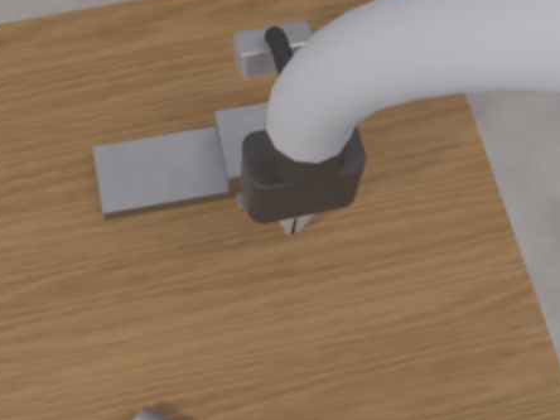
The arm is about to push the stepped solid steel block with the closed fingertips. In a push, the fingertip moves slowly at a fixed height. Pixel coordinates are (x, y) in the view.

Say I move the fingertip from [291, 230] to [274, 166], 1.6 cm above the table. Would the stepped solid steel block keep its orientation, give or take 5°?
No
